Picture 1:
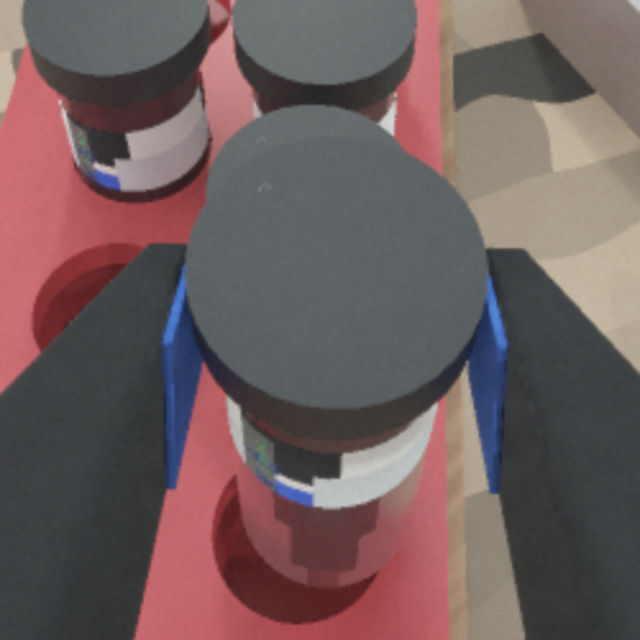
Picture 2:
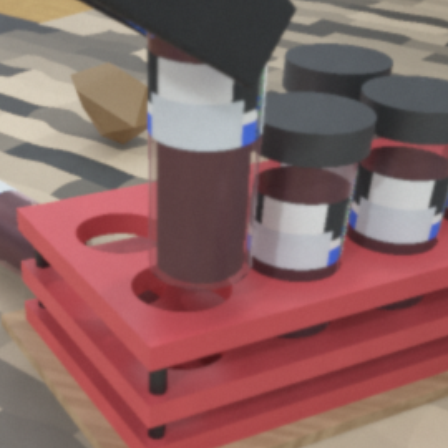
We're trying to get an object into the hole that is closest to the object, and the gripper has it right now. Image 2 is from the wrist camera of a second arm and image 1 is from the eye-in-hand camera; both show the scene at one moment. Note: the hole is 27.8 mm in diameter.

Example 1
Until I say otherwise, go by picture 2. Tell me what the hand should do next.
Shift the object 4.5 mm to the left and 2.2 mm further from the camera. Then guide it straight in.
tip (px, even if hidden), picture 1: (327,496)
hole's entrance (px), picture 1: (299,529)
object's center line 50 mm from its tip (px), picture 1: (333,357)
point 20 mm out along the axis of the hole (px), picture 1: (297,480)
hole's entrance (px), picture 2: (181,286)
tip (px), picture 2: (199,266)
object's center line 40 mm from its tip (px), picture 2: (205,112)
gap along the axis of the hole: 7.2 mm
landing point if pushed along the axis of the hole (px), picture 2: (198,290)
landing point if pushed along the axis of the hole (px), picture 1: (327,513)
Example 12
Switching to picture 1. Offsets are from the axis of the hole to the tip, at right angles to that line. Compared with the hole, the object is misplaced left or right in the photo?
Right
